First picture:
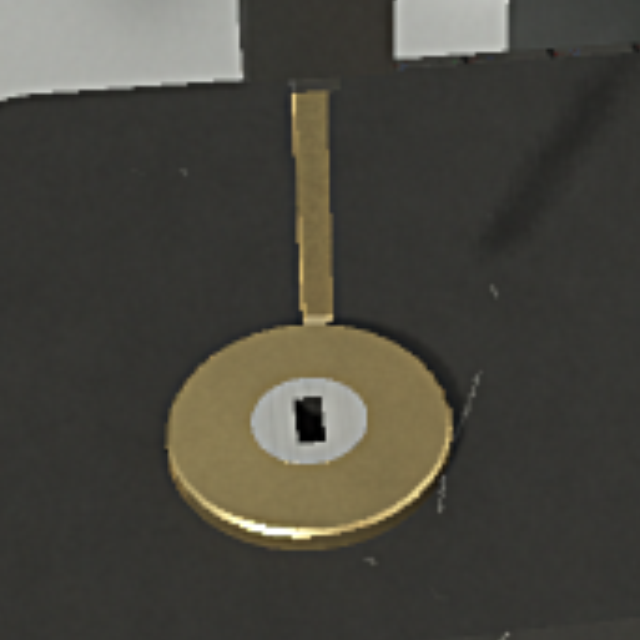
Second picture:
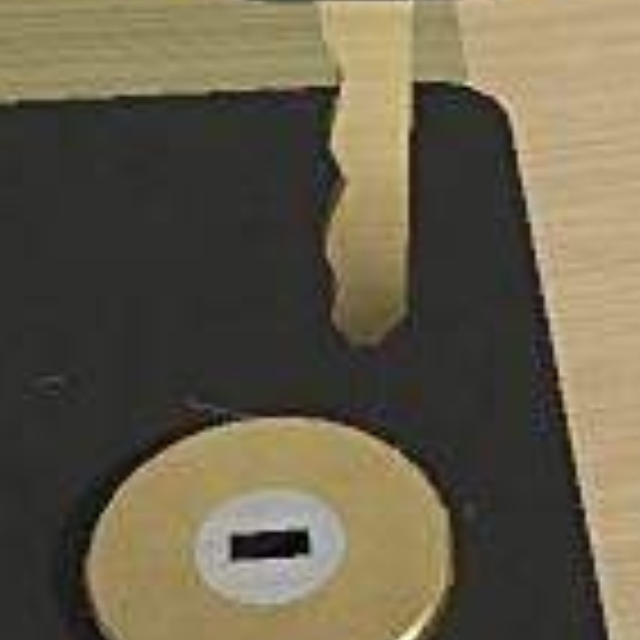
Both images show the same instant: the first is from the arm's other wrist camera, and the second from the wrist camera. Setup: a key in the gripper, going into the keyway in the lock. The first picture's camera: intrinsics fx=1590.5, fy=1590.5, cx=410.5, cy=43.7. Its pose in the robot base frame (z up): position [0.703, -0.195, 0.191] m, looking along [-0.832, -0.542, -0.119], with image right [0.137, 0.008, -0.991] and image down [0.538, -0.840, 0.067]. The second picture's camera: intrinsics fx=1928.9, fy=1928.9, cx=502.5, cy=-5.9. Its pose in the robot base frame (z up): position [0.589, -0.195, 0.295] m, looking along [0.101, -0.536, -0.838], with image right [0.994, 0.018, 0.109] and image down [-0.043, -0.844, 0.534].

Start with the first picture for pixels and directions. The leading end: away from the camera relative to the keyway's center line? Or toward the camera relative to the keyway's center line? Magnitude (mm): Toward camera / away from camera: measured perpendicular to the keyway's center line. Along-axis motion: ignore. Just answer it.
toward, 8.1 mm
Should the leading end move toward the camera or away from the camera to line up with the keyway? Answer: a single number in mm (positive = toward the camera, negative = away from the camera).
-8.1
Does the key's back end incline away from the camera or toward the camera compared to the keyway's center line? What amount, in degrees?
toward, 1 deg
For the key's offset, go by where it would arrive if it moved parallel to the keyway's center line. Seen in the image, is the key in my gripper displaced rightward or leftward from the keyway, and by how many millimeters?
Rightward, 1.1 mm
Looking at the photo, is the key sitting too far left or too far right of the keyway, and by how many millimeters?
Too far right, 1.1 mm
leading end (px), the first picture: [316, 316]
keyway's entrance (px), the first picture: [309, 419]
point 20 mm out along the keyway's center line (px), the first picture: [304, 274]
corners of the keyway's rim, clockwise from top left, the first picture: [293, 398], [320, 395], [326, 441], [297, 444]
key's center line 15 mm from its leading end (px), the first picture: [312, 191]
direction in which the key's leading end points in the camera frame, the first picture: [-0.01, 0.83, 0.56]
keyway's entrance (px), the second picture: [269, 545]
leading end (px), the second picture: [363, 334]
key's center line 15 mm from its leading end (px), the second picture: [364, 178]
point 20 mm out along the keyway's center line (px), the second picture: [257, 364]
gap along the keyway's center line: 21.9 mm
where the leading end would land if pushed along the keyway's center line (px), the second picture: [369, 532]
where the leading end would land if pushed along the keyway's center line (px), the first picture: [322, 478]
